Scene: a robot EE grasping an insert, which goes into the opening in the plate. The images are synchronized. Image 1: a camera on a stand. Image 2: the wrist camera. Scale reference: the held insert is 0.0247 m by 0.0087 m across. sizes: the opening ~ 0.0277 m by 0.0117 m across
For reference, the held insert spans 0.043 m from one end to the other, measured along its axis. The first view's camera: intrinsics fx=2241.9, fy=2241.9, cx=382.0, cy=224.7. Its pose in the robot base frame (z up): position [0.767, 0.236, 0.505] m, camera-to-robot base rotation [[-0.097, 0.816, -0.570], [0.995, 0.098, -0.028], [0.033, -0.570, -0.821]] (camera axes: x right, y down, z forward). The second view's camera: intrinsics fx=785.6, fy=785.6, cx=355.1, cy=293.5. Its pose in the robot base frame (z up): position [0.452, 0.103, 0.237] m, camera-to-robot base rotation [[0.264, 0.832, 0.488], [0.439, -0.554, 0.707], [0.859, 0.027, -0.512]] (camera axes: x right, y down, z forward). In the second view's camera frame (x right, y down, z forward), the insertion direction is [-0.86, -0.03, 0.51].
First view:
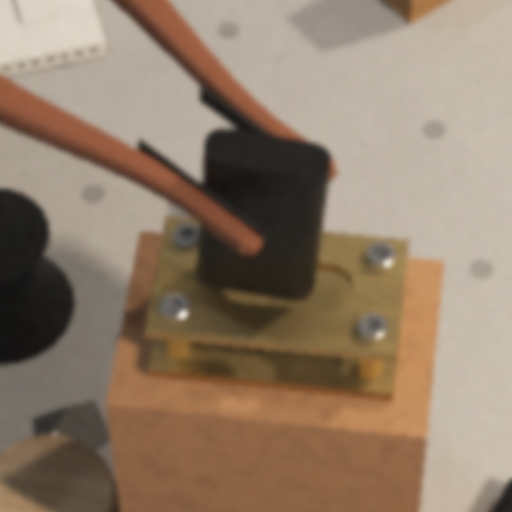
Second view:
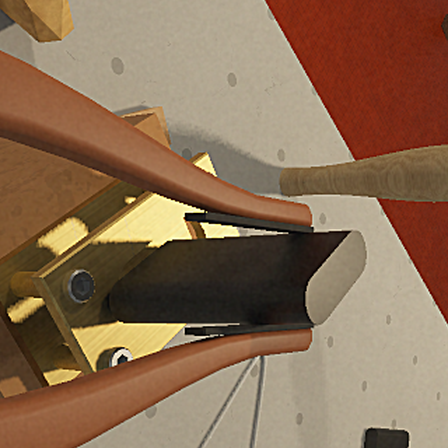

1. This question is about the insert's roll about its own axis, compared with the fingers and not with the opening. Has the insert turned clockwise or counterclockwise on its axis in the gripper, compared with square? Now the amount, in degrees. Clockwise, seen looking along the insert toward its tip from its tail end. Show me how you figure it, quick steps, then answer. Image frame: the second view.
Across its tip, its midline runs from (142, 261) to (157, 298)
Square in the fingers, that would run from (149, 258) to (150, 301)
So it's rolled about 31° counterclockwise
=> Counterclockwise, 31°

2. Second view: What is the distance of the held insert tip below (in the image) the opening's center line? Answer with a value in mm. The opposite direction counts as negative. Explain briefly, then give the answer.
Tip at (150, 279), opening at (165, 263)
Gap along the axis ≈ 1.0 mm
Pushed straight in, it lands at (146, 279)
Its miss has a component of 16.5 px down in the image
Scale that way ≈ 4.88 px/mm
Offset = 16.5 / 4.88 = 3.4 mm
=> 3.4

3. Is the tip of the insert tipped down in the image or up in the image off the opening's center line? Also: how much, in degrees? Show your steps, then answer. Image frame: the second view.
Tip at (150, 279)
30 mm back along its center line: (274, 276)
If it were straight, that would be at (269, 282)
The difference has a component of 6.0 px up in the image
At about 5.46 px/mm, that's 6.0 / 5.46 = 1.1 mm
Its tail end leans asin(1.1 / 30) = 2° that way, so its tip points down in the image
=> Down, 2°

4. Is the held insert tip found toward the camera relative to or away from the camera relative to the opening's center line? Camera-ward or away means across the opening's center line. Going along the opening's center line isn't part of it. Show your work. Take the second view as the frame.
The second view: tip at (150, 279), opening at (165, 263)
The first view: tip at (255, 276), opening at (286, 283)
Let g be the gap along the axis, d the offset away from the second view's camera, and s the offset downward in the second view
s ≈ 3.4 mm
In the second view it looks -3.1 mm out along the axis: 0.71 g + 0.7 d - 0.01 s = -3.1
In the first view it looks 1.3 mm out along the axis: 0.55 g - 0.54 d - 0.64 s = 1.3
Solving: g = 1.0 mm, d = -5.4 mm
=> Toward

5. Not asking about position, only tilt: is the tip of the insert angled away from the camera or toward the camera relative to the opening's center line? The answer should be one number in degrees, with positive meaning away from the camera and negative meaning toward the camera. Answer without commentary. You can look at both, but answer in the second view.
-3

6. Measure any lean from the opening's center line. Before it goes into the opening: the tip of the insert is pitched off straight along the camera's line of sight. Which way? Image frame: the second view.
Toward the lens

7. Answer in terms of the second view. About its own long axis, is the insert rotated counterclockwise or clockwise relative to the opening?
Clockwise

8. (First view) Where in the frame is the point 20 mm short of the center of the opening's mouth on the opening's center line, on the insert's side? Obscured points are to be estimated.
(286, 227)

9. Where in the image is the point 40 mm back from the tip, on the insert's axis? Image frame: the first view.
(266, 163)

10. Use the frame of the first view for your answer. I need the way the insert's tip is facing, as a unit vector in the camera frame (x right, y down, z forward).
[-0.10, 0.56, 0.82]

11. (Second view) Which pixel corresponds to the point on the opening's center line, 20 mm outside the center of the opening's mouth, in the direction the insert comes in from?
(241, 264)

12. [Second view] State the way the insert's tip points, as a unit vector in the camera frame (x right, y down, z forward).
[-0.89, 0.01, 0.46]

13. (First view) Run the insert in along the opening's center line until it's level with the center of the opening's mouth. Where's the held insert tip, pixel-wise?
(255, 279)
